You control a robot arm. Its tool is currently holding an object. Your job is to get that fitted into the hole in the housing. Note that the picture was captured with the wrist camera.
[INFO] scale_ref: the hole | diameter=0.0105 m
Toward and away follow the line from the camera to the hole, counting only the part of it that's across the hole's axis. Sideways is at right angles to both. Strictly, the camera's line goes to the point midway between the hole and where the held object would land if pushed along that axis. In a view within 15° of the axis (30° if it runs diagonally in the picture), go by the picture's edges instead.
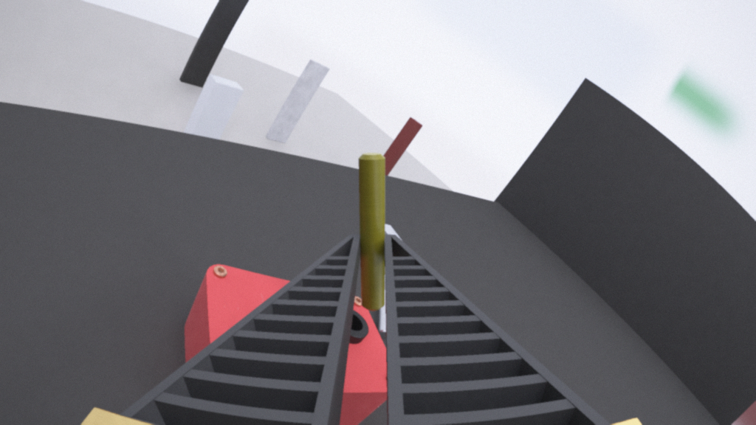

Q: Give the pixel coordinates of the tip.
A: (373, 306)
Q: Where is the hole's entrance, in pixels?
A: (352, 321)
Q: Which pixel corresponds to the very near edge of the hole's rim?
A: (347, 327)
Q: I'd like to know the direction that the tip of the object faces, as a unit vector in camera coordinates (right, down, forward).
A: [0.00, 0.96, 0.28]
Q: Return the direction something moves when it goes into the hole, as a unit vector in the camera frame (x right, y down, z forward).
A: [-0.55, 0.77, 0.33]
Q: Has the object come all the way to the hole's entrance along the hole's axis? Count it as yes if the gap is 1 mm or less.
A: no
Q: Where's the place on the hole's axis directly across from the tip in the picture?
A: (366, 304)
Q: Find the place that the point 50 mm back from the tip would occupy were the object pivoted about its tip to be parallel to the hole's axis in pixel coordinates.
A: (447, 213)
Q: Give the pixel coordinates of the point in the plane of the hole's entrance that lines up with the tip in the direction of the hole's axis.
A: (358, 323)
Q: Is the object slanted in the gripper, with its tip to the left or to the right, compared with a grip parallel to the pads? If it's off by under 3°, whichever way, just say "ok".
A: ok
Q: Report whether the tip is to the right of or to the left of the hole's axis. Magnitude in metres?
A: right, 0.0027 m
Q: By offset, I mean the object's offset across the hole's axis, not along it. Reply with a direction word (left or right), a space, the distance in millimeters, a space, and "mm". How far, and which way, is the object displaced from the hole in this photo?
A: right 2.7 mm
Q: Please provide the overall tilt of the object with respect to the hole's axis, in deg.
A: 34°
